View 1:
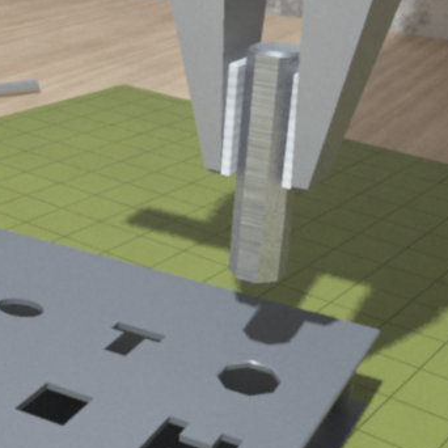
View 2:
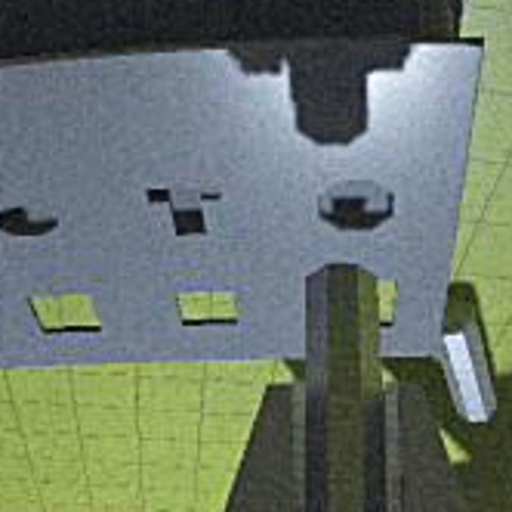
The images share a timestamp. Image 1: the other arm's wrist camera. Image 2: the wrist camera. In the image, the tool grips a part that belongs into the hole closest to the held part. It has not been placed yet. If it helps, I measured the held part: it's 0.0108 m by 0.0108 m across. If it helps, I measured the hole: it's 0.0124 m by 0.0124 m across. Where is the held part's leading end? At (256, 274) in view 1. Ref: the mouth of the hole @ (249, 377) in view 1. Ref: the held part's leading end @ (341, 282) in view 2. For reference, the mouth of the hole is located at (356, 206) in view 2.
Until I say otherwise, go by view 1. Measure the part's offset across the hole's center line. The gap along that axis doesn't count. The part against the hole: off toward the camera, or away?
away

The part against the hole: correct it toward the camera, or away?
toward the camera

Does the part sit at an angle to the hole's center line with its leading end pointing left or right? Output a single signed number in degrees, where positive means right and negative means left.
0.2

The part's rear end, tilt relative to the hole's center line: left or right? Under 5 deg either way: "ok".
ok

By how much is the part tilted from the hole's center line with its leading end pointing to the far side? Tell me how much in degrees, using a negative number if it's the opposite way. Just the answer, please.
-1.4
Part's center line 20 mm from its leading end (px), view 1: (266, 180)
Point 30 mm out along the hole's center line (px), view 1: (263, 245)
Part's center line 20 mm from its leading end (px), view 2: (343, 394)
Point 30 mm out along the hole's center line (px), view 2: (362, 355)
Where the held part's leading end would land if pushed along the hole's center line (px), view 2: (338, 183)
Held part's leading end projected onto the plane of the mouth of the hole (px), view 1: (247, 360)
